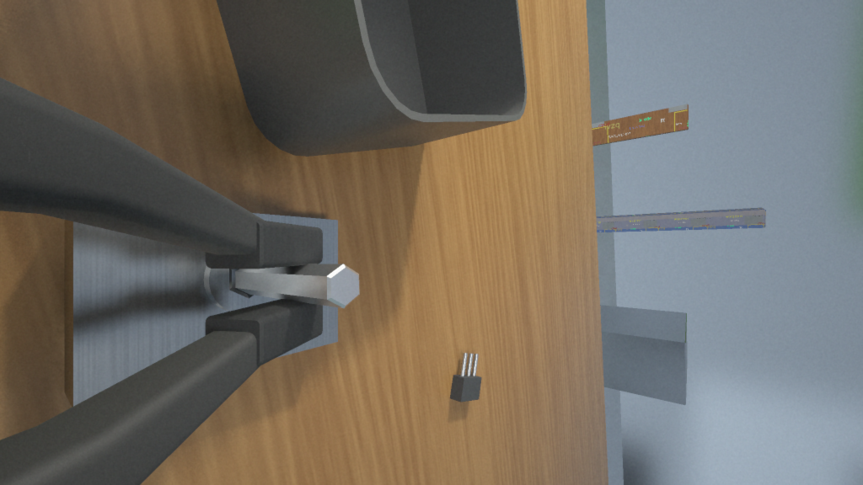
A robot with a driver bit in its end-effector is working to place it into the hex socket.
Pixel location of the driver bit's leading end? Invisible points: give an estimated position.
(249, 278)

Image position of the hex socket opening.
(248, 277)

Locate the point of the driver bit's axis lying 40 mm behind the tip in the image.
(320, 284)

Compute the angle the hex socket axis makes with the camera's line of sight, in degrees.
24°

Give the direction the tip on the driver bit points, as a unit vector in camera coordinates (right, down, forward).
[-0.77, 0.02, 0.63]

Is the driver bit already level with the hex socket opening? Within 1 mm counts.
Yes

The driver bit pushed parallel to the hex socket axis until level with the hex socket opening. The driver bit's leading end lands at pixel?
(248, 278)

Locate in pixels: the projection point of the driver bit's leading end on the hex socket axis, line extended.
(249, 277)

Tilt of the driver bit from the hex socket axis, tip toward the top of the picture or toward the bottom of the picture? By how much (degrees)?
Down, 1°

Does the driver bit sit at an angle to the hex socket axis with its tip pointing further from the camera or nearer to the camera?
Further

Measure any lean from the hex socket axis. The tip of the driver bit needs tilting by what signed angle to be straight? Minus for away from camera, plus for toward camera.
+2°

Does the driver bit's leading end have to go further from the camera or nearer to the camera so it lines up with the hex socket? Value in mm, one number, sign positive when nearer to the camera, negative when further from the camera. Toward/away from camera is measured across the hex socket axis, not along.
0.1

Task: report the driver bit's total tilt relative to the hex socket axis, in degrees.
2°
